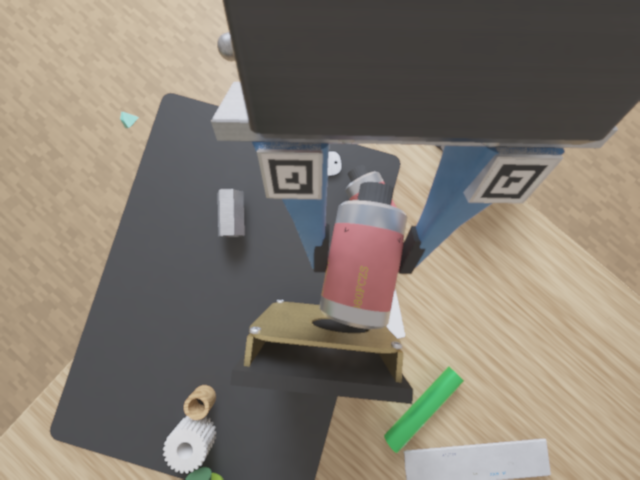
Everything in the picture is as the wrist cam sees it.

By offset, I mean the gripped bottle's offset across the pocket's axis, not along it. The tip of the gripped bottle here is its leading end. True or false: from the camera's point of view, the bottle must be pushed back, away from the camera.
True
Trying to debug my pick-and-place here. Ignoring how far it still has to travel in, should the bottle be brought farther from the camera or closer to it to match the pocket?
Farther
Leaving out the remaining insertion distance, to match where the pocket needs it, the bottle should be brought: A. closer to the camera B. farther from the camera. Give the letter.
B
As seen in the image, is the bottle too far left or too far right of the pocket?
Too far right
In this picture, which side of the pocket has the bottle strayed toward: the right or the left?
It has strayed toward the right.
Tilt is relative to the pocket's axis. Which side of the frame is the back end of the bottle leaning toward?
Right
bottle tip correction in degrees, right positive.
5
